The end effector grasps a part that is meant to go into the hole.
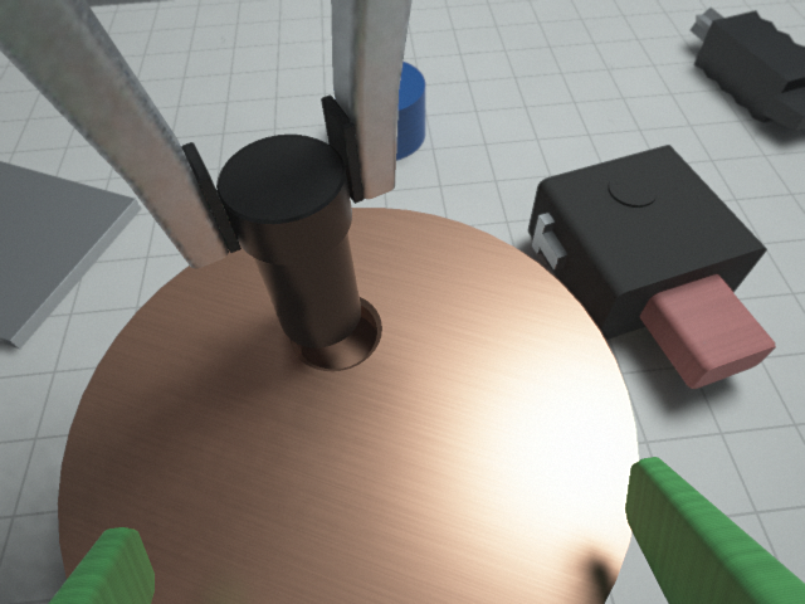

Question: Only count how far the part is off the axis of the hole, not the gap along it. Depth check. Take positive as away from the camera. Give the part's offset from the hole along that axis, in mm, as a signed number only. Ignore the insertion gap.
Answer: +3.8

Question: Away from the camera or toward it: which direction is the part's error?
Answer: Away from the camera.

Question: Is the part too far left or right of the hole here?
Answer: left

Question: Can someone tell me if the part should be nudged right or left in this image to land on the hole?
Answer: It should be nudged right.
